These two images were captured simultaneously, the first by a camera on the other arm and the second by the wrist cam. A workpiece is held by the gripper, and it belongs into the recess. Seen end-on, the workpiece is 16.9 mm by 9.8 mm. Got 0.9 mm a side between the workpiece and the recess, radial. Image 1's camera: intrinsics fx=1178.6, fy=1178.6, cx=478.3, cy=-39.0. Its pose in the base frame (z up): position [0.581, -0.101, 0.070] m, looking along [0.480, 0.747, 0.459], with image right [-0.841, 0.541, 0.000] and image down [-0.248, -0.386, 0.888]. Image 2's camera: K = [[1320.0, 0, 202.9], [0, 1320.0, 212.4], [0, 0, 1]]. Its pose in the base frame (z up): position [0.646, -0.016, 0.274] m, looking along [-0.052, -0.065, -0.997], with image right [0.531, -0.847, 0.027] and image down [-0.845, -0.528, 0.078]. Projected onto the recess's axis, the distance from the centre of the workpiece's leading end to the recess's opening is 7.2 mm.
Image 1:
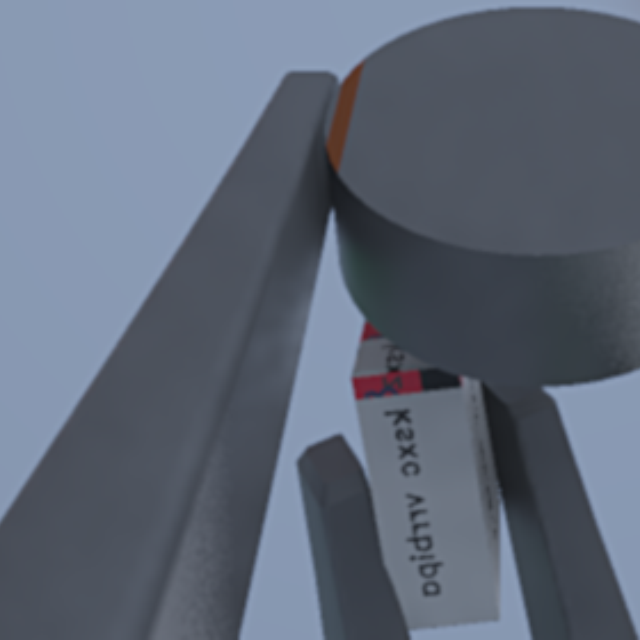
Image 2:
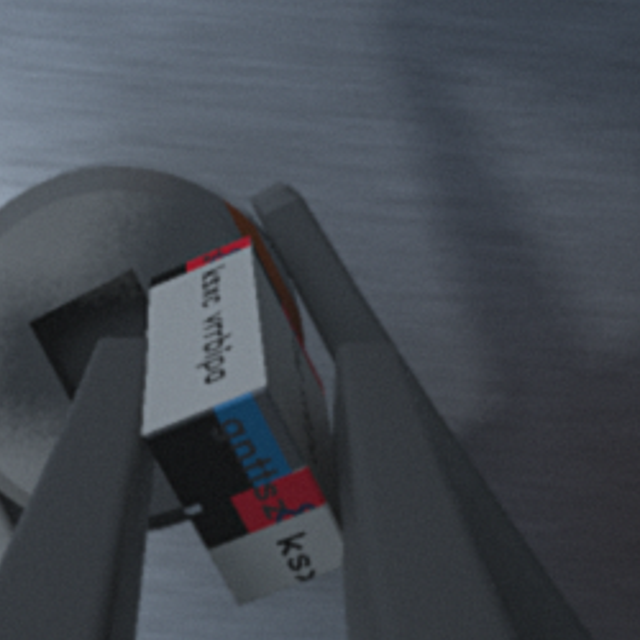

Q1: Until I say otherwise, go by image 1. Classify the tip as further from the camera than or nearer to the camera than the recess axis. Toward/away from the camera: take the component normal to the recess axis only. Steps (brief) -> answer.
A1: Image 1: tip at (411, 321), recess at (541, 267)
Image 2: tip at (238, 330), recess at (124, 378)
Let g be the gap along the axis, d the offset away from image 1's camera, and s the offset to the right in image 1
s ≈ -12.5 mm
In image 1 it looks 5.2 mm out along the axis: 0.74 g - 0.67 d - 0.05 s = 5.2
In image 2 it looks 8.9 mm across the axis (right is positive): -0.63 d - 0.77 s = 8.9
Solving: g = 7.2 mm, d = 1.2 mm
Final answer: Further
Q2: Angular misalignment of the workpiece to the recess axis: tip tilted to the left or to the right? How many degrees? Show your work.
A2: Tip at (411, 321)
20 mm back along its center line: (442, 504)
If it were straight, that would be at (421, 463)
The difference has a component of 21.2 px to the right
At about 9.79 px/mm, that's 21.2 / 9.79 = 2.2 mm
Its back end leans asin(2.2 / 20) = 6° that way, so its tip points to the left
Final answer: Left, 6°
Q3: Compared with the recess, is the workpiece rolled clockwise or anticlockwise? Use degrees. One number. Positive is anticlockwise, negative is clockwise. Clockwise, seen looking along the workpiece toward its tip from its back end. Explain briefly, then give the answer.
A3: Across its tip, its midline runs from (361, 327) to (461, 315)
Matched to the recess, that would run from (361, 326) to (461, 316)
So it's rolled about 2° clockwise
Final answer: -2
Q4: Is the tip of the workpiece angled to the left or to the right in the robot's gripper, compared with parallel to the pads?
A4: Right
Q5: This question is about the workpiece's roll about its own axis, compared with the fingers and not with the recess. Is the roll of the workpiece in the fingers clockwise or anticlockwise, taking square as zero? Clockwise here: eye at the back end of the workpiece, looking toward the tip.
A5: Anticlockwise
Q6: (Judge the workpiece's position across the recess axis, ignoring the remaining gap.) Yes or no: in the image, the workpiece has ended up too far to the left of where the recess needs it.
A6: Yes
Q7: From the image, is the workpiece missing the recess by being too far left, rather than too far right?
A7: Yes
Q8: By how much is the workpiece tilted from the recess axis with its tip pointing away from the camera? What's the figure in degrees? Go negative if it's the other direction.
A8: 17
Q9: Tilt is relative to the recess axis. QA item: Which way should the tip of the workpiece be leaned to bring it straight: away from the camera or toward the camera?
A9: The tip should be leaned 17° toward the camera.
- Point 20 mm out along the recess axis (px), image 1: (541, 418)
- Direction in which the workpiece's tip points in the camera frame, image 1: [-0.14, -0.97, -0.19]
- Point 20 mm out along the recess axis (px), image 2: (110, 429)
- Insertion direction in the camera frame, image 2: [0.00, -0.08, 1.00]
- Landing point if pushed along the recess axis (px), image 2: (236, 318)
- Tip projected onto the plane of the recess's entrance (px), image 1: (407, 264)
